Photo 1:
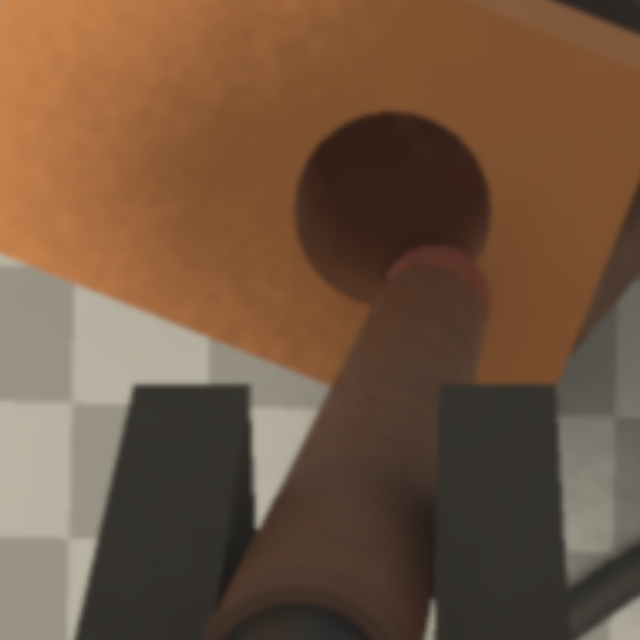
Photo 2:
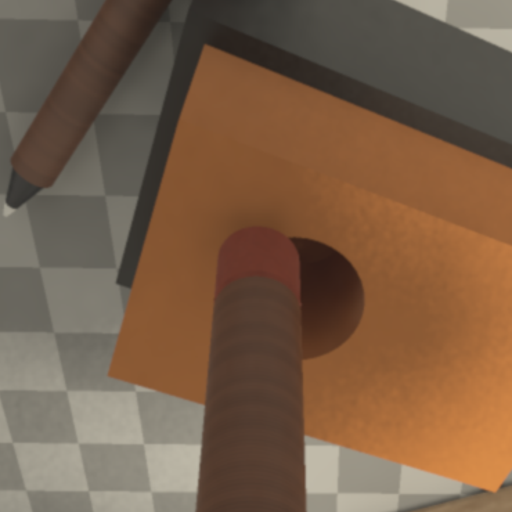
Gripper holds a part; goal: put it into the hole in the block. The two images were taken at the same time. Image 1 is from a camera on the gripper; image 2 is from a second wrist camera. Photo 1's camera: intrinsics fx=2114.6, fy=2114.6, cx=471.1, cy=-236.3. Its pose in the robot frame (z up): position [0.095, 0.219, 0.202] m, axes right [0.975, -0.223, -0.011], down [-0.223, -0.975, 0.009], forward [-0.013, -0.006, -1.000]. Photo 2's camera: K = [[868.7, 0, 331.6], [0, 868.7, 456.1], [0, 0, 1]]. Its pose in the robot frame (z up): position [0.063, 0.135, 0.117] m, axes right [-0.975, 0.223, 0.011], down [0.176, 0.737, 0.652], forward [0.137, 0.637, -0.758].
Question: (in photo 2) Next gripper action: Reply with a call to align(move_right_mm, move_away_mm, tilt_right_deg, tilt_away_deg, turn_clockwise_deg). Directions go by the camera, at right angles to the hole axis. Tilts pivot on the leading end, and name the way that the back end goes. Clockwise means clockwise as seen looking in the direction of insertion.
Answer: align(4.3, 6.3, -2, -5, 0)
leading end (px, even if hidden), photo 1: x=436, y=298
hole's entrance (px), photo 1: x=392, y=210
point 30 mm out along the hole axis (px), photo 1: x=370, y=308
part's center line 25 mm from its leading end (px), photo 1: x=414, y=361
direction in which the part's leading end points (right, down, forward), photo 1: [0.04, 0.08, 1.00]
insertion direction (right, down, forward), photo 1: [0.01, -0.01, 1.00]
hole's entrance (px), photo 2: x=294, y=301
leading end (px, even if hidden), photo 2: x=258, y=257
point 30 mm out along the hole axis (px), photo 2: x=287, y=477
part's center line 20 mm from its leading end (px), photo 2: x=255, y=377
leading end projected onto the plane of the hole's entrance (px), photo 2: x=259, y=248
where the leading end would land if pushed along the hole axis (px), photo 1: x=436, y=292
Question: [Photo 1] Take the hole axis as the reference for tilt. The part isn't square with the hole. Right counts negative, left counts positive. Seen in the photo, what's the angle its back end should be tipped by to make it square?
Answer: -2°
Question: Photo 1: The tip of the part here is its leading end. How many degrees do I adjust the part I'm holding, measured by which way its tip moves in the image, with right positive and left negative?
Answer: -2°
